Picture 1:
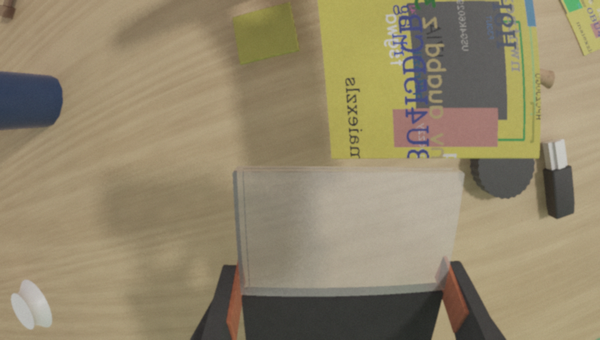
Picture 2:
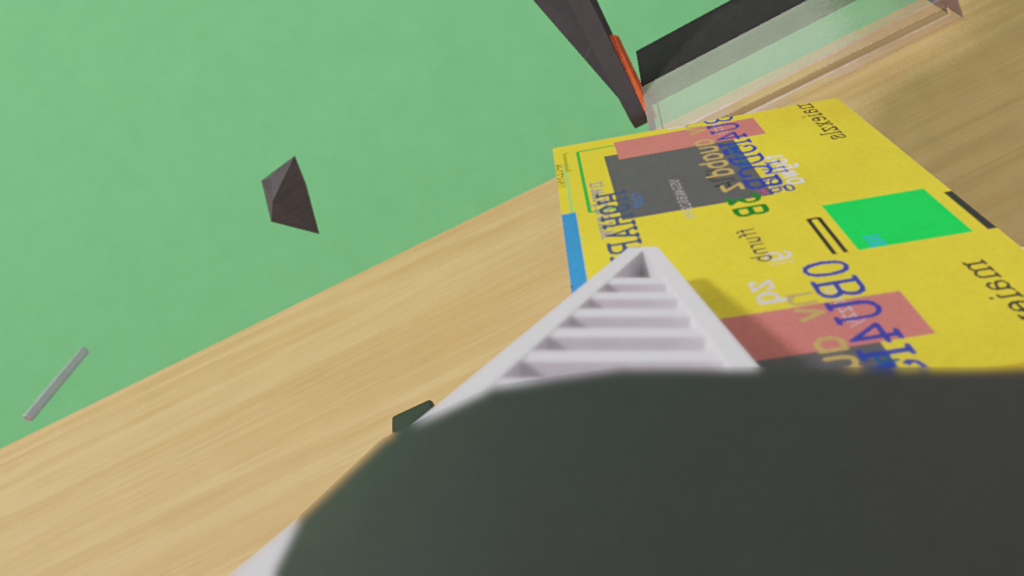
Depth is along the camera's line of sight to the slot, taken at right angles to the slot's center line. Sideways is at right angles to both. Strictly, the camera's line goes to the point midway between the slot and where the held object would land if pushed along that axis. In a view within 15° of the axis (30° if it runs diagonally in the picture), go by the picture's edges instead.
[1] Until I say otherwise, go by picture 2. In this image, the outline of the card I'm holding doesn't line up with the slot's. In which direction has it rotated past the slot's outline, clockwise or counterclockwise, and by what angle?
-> Clockwise, 19.8°.

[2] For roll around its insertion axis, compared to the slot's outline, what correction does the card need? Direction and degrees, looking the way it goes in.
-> Counterclockwise 19.8°

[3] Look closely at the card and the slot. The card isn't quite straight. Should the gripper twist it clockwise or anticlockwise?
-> anticlockwise

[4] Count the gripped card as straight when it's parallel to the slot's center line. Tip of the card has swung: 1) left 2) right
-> 1

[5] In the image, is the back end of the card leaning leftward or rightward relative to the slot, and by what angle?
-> Rightward, 5.3°

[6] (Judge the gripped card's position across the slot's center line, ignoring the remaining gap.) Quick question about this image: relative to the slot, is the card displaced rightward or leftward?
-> It's displaced leftward.

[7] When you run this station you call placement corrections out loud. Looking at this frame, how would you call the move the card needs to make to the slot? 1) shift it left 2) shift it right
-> 2

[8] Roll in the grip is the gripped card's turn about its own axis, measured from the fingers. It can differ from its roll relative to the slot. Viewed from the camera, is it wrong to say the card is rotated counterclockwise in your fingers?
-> No

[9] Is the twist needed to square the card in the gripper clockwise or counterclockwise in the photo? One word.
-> clockwise
